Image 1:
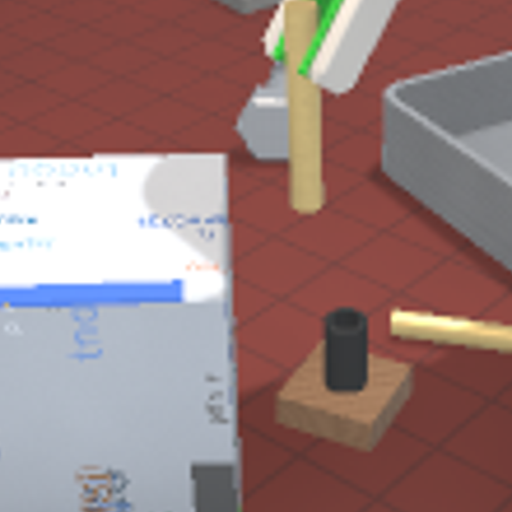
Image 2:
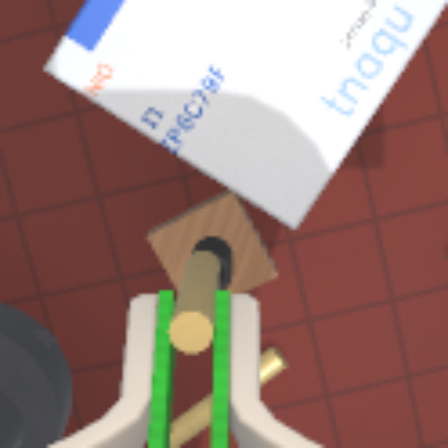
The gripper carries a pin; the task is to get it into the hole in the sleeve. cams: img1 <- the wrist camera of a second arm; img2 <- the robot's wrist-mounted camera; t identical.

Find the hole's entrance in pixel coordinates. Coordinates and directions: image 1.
(346, 319)

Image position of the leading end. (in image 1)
(307, 204)

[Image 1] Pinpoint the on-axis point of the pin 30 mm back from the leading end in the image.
(302, 51)

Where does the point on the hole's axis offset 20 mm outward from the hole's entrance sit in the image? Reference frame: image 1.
(347, 234)

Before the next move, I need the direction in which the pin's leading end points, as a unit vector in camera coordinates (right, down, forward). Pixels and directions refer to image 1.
[0.03, 0.78, 0.62]

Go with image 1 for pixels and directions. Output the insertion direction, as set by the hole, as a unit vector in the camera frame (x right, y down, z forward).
[0.01, 0.79, 0.61]

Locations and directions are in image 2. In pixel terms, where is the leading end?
(203, 266)

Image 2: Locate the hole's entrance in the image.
(209, 274)

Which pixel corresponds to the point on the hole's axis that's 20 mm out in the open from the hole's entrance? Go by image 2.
(205, 302)

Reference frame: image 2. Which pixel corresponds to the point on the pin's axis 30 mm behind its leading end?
(194, 314)

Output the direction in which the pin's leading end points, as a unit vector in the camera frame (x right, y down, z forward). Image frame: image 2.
[0.00, -0.11, 0.99]

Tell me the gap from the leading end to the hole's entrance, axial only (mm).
30.0 mm

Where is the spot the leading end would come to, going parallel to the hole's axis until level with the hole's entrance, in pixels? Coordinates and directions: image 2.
(209, 229)

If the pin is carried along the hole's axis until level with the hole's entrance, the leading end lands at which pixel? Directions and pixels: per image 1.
(308, 335)

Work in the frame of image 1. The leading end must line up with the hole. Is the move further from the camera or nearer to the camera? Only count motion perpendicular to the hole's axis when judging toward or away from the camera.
Further

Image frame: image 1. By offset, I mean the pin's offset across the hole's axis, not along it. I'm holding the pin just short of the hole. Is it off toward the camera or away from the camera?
It's off toward the camera.

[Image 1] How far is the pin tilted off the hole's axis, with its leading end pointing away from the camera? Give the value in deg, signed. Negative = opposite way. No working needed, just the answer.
1
